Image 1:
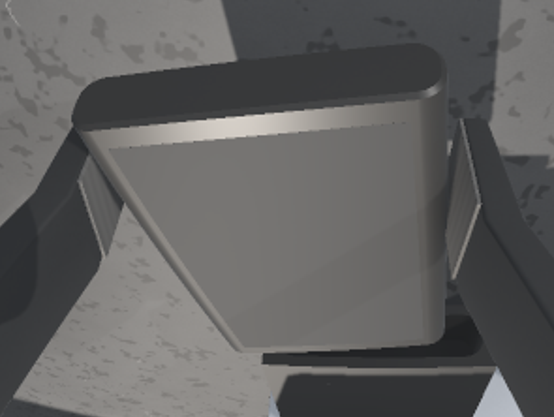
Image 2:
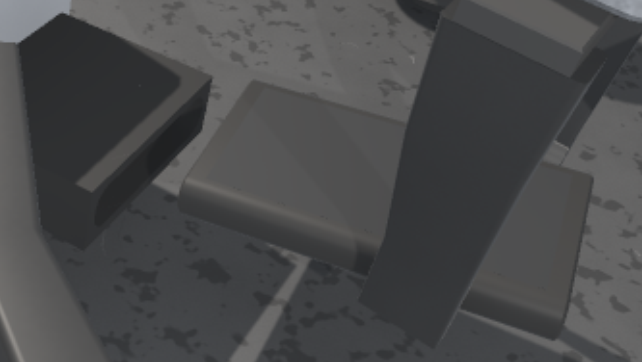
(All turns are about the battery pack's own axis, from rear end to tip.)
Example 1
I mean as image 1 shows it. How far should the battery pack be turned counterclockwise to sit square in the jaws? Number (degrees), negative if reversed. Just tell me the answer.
-1
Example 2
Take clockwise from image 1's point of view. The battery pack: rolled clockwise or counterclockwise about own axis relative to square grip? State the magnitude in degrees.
1° counterclockwise
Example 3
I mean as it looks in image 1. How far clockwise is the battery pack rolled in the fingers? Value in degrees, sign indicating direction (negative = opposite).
-1
